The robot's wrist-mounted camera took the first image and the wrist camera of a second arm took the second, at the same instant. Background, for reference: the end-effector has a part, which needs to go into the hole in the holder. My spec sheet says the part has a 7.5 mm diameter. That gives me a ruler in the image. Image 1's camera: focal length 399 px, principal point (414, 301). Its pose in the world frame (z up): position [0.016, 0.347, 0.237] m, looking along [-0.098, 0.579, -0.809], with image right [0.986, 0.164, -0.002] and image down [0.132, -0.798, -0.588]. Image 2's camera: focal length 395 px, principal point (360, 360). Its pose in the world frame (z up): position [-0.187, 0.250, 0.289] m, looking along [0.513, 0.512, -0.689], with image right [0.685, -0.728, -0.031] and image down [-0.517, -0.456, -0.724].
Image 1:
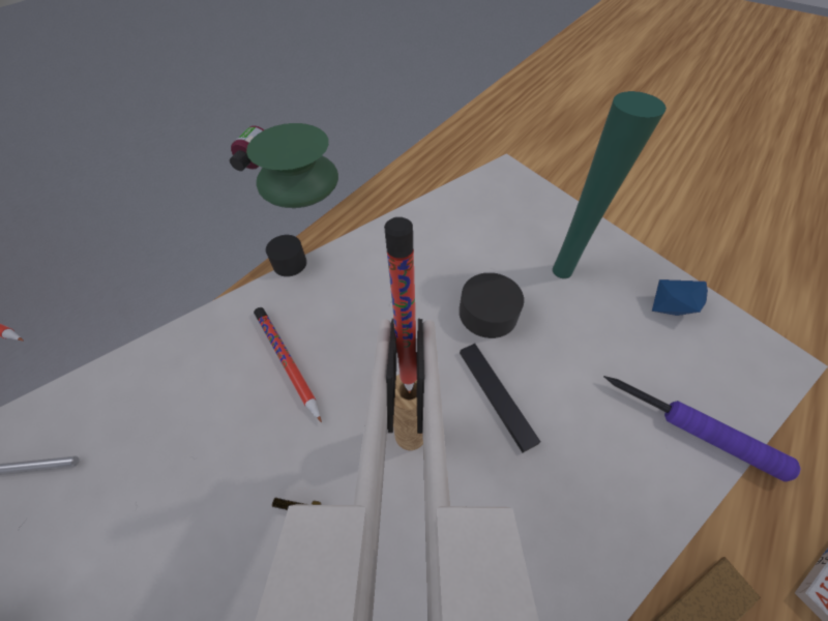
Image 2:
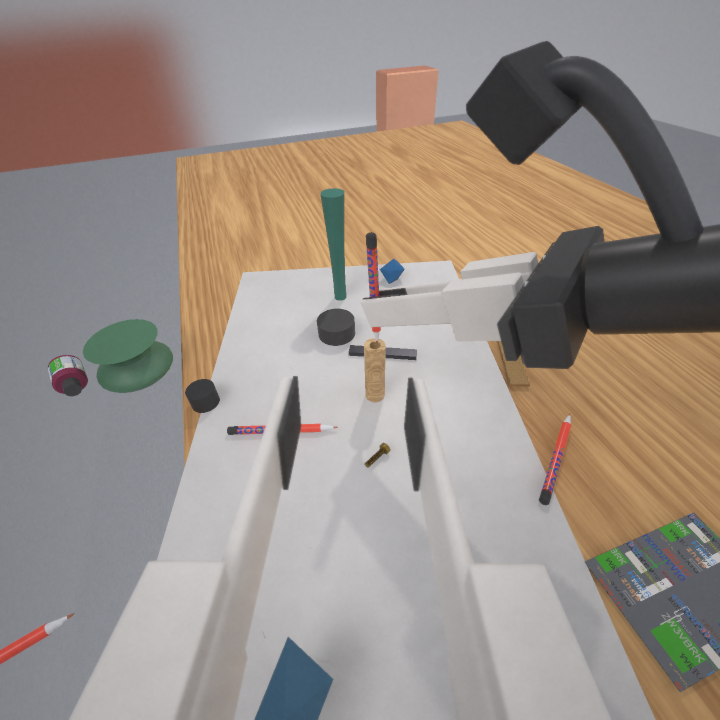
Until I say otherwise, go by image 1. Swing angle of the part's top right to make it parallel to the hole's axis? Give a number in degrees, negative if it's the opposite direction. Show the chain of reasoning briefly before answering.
Bottom at (409, 391)
50 mm back along its center line: (405, 329)
If it were straight, that would be at (408, 334)
The difference has a component of 2.5 px left
At about 2.85 px/mm, that's 2.5 / 2.85 = 0.9 mm
Its top leans asin(0.9 / 50) = 1° that way, so its bottom points right
Final answer: 1
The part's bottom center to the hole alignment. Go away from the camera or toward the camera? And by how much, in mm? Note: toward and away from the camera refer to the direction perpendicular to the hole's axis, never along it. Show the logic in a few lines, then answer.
Image 1: bottom at (409, 391), hole at (409, 389)
Image 2: bottom at (377, 343), hole at (374, 344)
Let g be the gap along the axis, d the offset away from image 1's camera, and s the offset to the right in image 1
s ≈ 0.1 mm
In image 1 it looks -1.1 mm out along the axis: 0.4 g + 0.92 d = -1.1
In image 2 it looks 1.3 mm out along the axis: 0.75 g + 0.34 d + 0.57 s = 1.3
Solving: g = 2.7 mm, d = -2.4 mm
Final answer: away, 2.4 mm
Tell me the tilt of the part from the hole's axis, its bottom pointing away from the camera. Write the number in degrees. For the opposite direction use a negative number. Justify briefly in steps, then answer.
If it were straight, the part would be seen about 23° from end-on
It's seen about 25° from end-on
Its top leans 25 - 23 = 2° away from the camera, so its bottom points toward the camera
Final answer: -2
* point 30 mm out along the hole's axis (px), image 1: (408, 358)
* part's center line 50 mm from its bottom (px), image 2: (374, 293)
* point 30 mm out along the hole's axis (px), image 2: (374, 316)
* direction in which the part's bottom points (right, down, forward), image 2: [0.07, 0.73, 0.68]
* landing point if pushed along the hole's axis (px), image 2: (377, 345)
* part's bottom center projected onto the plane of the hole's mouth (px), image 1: (409, 394)
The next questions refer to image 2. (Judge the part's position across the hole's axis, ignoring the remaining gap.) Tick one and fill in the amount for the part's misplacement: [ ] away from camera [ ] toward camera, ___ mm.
Toward camera, 1.1 mm
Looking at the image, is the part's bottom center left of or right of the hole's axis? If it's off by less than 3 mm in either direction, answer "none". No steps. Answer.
none
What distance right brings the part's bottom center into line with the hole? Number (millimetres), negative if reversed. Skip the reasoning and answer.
-2.1
